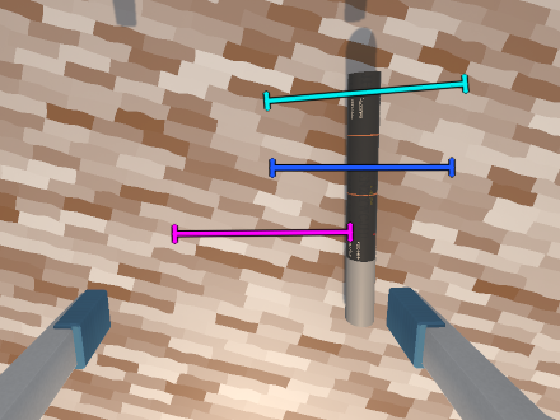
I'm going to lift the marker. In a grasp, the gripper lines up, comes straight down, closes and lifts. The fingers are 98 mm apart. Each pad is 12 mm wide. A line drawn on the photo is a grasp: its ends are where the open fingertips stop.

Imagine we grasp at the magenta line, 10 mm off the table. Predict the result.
A finger hits the marker on the way in.
